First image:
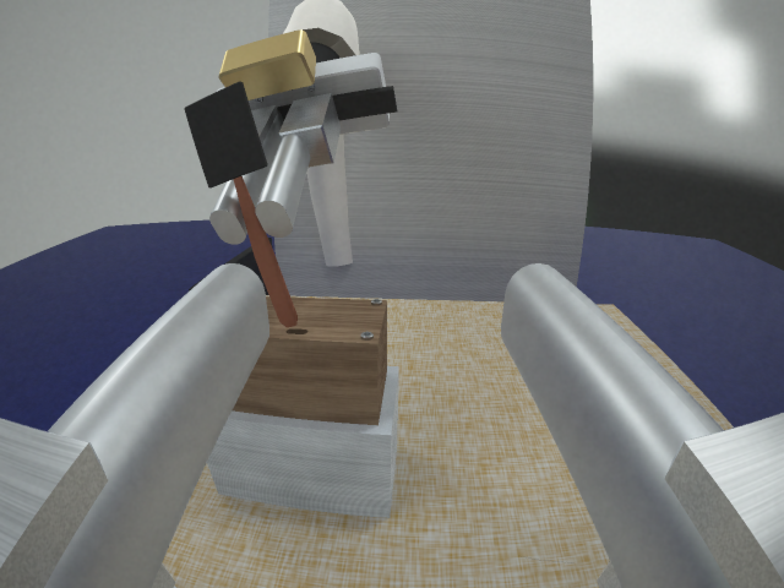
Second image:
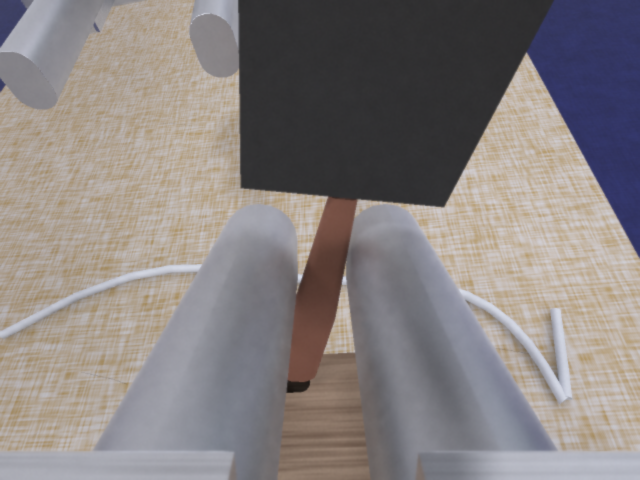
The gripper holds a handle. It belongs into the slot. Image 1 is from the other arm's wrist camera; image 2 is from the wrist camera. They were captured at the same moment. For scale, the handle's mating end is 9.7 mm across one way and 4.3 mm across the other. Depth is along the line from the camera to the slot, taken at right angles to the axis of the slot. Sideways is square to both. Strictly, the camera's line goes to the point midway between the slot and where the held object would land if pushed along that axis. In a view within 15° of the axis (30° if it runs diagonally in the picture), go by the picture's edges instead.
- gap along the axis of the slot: 3 mm
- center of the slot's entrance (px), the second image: (291, 382)
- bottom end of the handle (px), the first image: (291, 325)
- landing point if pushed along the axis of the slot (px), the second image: (299, 380)
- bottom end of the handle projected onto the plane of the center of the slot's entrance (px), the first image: (292, 331)
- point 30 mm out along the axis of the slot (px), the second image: (267, 340)
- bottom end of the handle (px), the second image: (297, 377)
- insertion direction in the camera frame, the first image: [0.00, 0.93, 0.36]
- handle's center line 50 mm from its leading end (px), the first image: (254, 227)
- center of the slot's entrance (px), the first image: (296, 331)
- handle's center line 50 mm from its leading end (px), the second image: (321, 280)
